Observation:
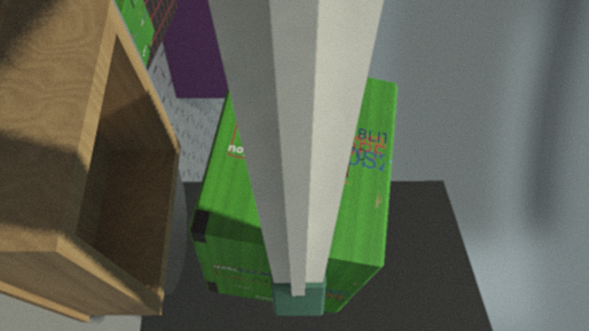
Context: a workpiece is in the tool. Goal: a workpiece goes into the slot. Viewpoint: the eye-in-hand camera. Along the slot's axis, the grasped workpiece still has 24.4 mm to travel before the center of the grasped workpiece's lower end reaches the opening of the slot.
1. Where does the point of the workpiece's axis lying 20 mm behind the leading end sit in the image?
(285, 195)
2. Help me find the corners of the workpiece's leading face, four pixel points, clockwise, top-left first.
(236, 54), (239, 156), (207, 287), (188, 229)
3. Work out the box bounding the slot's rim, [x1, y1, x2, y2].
[75, 32, 175, 295]
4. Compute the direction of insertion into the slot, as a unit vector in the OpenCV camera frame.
[-1.00, 0.00, 0.00]
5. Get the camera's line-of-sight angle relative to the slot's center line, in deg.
70
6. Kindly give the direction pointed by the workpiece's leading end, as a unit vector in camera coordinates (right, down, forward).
[-0.98, -0.18, -0.05]
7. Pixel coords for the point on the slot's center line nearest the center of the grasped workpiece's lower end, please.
(220, 180)
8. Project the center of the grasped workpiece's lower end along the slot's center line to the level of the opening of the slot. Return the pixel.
(140, 183)
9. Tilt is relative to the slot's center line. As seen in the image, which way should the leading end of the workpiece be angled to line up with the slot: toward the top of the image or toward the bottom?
bottom
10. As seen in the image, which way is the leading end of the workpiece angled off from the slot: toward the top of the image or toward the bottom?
top
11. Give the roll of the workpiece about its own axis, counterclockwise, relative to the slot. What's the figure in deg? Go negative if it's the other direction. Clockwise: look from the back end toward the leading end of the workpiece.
-1
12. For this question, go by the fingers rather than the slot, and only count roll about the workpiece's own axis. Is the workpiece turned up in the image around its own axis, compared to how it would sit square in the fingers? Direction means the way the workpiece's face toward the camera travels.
no
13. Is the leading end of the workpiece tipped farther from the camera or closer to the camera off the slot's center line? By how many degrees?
2° closer
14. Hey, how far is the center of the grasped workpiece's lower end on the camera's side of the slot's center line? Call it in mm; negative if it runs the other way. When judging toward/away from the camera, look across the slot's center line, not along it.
-0.2
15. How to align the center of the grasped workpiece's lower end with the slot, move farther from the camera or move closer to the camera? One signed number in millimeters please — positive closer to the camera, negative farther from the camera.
0.2
